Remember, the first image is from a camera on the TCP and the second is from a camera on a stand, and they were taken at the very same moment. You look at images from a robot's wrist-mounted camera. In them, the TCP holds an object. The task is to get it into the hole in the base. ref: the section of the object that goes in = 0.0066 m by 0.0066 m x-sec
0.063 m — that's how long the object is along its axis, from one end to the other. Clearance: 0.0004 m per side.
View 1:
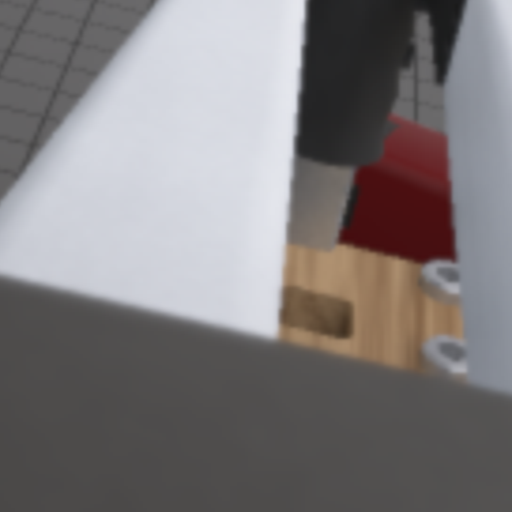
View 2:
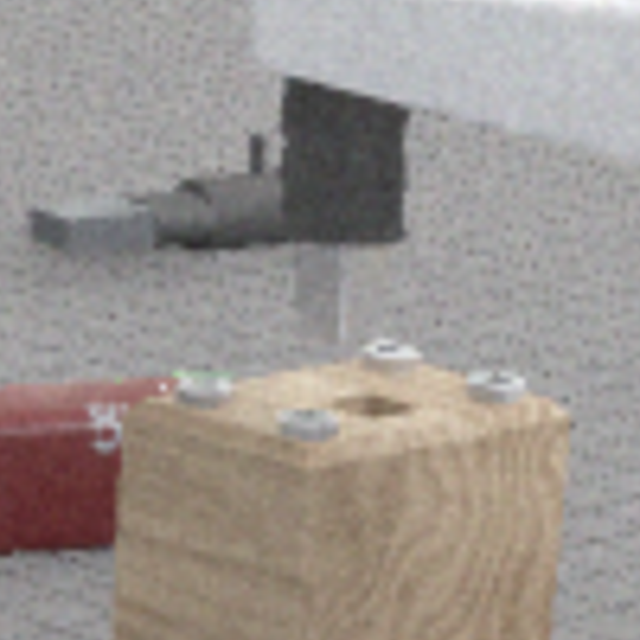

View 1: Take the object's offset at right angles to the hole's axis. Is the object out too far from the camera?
Yes
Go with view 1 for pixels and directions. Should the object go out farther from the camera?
No
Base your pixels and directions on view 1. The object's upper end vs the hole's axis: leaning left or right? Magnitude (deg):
Left, 0.7°
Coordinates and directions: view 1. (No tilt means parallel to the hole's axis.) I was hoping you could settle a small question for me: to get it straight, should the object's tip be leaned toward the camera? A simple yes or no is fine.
No
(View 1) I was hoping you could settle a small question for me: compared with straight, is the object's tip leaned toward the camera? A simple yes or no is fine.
Yes
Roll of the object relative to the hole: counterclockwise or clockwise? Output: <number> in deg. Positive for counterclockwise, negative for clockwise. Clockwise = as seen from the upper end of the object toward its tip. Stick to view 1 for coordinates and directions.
4.6
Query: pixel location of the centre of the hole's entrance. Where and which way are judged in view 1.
(314, 310)
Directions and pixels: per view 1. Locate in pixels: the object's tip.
(299, 231)
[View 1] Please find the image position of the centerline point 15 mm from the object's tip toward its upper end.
(335, 88)
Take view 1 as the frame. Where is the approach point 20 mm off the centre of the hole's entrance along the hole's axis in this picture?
(364, 126)
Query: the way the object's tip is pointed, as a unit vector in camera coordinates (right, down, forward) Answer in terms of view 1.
[-0.21, 0.94, 0.28]
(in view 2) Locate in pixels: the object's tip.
(338, 337)
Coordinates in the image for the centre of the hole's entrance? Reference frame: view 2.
(371, 405)
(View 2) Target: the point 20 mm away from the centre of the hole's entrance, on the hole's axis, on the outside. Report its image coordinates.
(386, 204)
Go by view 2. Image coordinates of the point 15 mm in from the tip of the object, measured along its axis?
(342, 184)
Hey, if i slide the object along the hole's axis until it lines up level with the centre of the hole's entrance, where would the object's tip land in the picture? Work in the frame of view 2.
(333, 405)
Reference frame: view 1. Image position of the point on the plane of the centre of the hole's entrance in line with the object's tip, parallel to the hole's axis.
(283, 291)
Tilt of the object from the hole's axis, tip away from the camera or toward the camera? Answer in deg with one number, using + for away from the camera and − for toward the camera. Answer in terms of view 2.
-1.6
